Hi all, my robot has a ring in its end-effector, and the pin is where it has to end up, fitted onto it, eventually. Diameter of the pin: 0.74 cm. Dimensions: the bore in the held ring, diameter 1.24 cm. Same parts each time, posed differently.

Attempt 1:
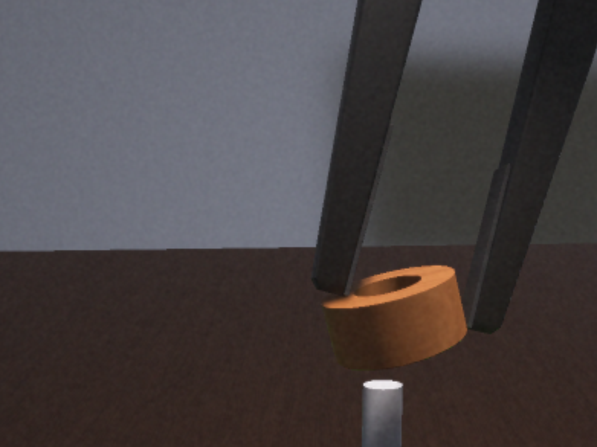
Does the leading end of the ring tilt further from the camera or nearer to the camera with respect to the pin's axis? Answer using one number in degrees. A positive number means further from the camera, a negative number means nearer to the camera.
9

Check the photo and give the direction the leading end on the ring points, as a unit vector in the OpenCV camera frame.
[0.22, 0.95, 0.22]

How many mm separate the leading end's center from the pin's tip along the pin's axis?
8 mm

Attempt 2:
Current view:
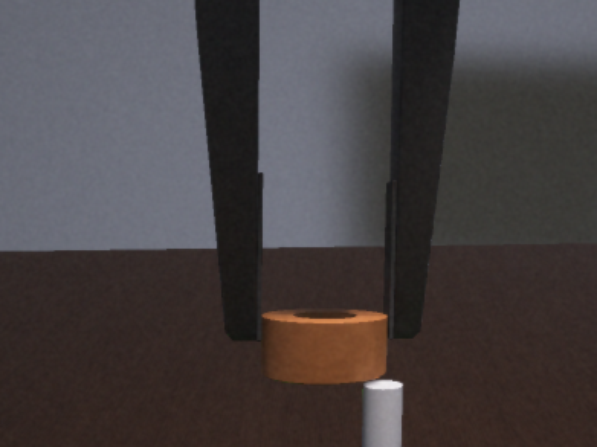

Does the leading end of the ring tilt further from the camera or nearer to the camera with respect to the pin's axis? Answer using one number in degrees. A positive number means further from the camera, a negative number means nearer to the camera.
0

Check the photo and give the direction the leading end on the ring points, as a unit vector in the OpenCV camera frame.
[-0.03, 1.00, 0.06]

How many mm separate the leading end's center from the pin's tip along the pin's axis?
1 mm

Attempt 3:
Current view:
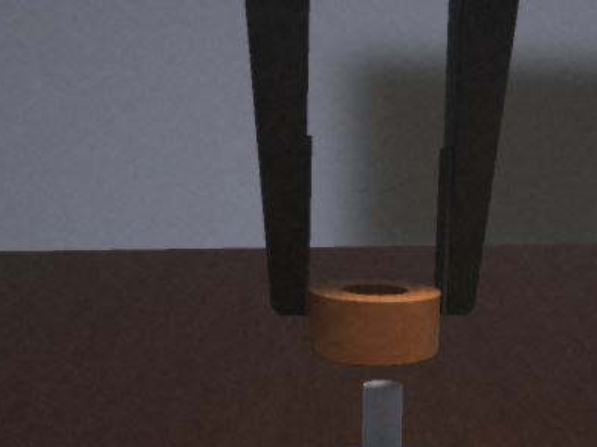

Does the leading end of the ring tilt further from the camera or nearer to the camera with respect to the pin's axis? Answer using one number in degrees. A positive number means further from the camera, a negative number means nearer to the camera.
5

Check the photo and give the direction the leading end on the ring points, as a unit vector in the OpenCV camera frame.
[-0.04, 0.99, 0.15]

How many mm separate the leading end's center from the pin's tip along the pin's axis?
7 mm

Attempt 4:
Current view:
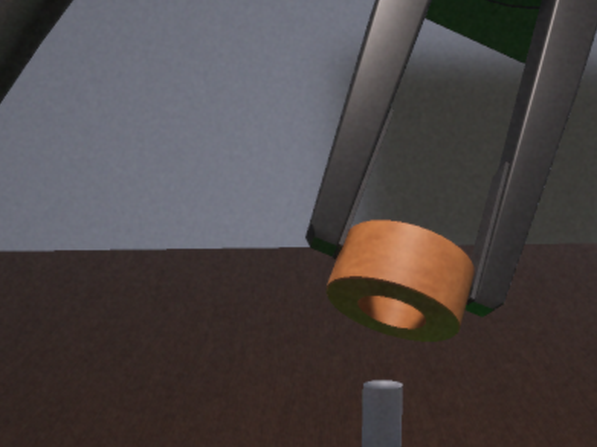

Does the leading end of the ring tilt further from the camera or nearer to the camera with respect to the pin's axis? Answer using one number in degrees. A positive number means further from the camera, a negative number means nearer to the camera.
-28

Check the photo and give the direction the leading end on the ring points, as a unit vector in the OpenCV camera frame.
[-0.26, 0.87, -0.42]

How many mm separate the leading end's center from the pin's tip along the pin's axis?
14 mm

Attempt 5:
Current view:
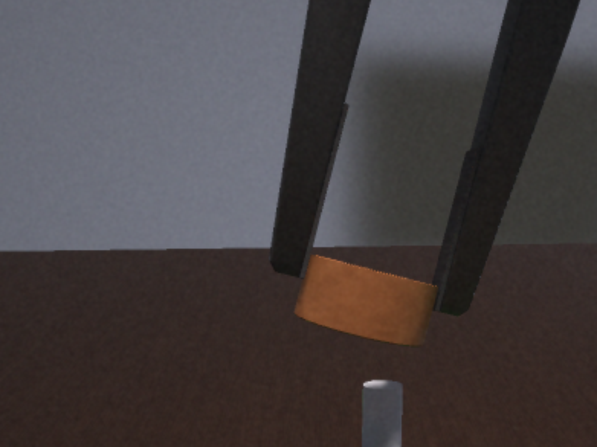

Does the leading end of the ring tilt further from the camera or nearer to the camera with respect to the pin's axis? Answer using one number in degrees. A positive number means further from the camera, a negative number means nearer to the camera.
-2

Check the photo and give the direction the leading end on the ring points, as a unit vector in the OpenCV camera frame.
[-0.25, 0.97, 0.01]

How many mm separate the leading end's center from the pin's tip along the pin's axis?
10 mm

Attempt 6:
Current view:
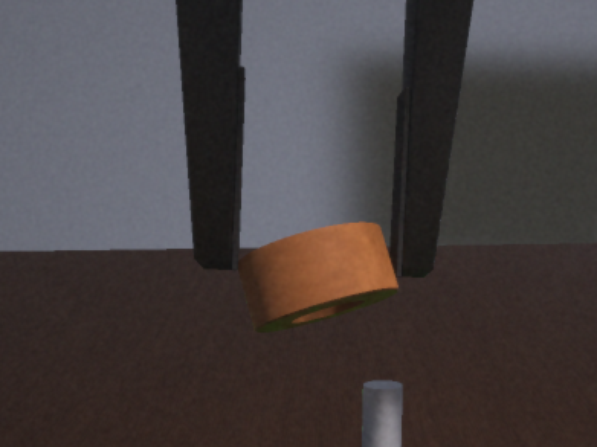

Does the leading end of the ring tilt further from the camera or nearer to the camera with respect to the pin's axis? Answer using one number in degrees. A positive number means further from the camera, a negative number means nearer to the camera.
-12

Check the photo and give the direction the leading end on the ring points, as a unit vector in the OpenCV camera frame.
[0.29, 0.95, -0.10]

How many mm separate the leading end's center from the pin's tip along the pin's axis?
15 mm
